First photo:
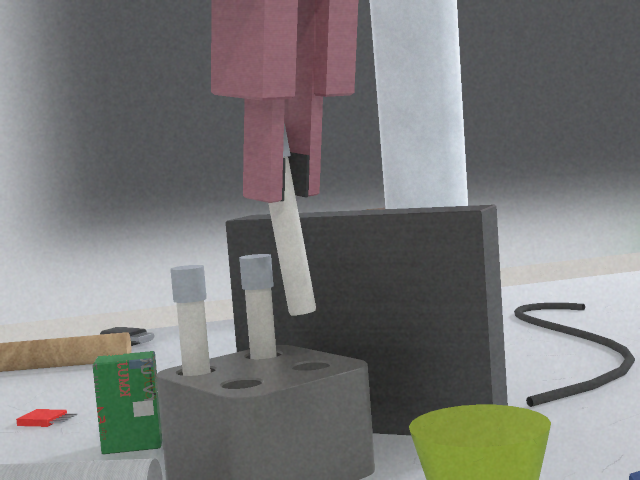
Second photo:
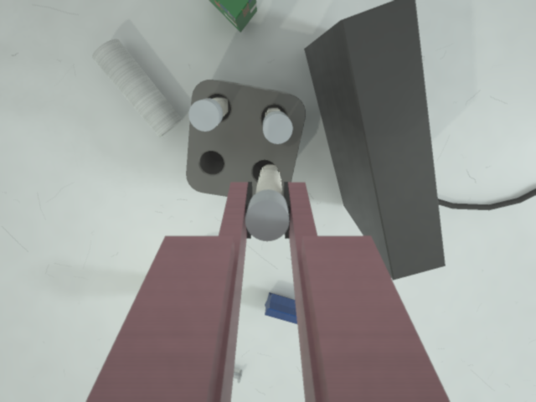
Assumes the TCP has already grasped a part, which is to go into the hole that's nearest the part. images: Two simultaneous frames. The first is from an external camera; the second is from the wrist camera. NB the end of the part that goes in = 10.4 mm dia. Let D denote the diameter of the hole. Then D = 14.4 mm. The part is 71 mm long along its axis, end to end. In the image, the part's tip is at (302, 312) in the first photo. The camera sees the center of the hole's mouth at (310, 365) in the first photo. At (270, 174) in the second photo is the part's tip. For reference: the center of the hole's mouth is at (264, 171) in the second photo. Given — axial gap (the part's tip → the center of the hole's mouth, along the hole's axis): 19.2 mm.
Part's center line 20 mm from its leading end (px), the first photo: (293, 260)
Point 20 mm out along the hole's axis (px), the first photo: (306, 312)
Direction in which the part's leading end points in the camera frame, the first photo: [0.18, 0.98, 0.06]
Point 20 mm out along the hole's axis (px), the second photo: (264, 182)
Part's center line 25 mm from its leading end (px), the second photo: (269, 184)
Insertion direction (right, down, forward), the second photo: [-0.02, -0.38, 0.92]
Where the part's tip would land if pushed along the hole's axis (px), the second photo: (269, 164)
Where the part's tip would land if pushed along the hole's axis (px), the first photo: (306, 362)

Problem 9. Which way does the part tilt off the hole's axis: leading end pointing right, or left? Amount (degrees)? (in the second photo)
1.9 degrees right

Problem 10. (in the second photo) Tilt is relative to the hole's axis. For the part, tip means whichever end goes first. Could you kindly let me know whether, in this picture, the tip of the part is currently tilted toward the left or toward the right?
The tip is tilted toward the right.

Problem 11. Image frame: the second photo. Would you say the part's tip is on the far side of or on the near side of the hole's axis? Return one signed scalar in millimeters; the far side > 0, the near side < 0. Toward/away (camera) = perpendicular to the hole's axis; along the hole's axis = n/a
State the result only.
-4.4

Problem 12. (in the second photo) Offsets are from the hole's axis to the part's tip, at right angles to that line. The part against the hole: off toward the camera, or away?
toward the camera

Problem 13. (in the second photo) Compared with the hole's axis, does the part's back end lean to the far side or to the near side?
Near side

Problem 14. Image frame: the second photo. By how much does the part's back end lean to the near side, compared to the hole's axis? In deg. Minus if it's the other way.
6.3

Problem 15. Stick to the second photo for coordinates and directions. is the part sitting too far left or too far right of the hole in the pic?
too far right

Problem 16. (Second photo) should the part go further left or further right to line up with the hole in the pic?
further left

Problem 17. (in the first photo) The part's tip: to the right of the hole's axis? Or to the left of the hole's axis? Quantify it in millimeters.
1.4 mm left

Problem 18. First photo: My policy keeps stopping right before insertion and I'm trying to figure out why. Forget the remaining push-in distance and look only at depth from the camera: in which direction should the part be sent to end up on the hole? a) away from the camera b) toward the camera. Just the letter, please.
b

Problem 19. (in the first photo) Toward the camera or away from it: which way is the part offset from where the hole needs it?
Away
